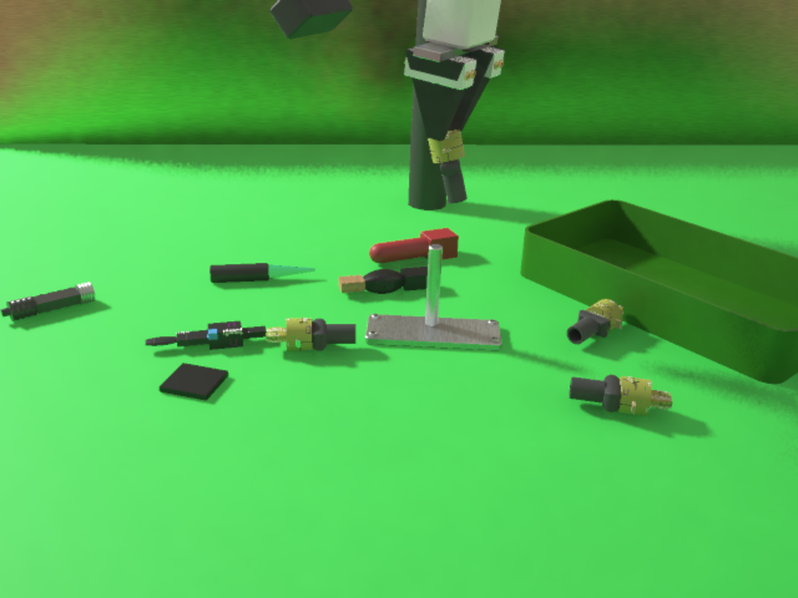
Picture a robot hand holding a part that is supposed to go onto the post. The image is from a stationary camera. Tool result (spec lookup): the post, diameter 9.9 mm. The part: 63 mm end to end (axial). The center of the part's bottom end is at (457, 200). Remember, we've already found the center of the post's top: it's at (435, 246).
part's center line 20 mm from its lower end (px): (452, 173)
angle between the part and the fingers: 23°
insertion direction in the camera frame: [-0.03, 0.90, 0.44]
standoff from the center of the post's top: 27 mm
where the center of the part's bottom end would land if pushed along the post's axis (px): (455, 235)
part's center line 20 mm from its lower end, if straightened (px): (459, 174)
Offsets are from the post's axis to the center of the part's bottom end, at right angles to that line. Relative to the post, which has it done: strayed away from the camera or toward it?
away
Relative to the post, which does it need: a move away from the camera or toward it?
toward
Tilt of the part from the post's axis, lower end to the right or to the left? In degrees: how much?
15° right
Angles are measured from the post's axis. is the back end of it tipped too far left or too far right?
left
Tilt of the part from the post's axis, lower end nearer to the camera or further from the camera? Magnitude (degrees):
8° nearer
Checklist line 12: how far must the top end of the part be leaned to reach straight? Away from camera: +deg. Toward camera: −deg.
-8°
